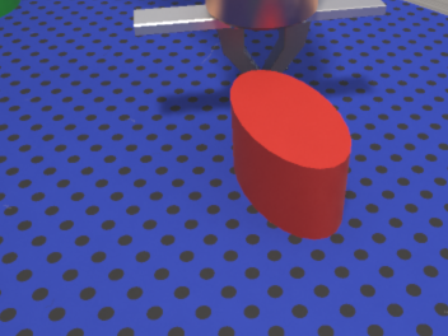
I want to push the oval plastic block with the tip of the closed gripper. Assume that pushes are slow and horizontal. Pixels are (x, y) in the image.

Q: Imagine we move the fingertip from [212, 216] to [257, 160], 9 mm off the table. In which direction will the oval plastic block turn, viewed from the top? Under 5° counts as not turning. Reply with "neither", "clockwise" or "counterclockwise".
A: clockwise

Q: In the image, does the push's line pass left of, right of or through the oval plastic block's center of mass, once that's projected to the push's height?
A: Left of it

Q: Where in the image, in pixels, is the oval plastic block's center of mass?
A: [286, 149]

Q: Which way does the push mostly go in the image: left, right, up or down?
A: up
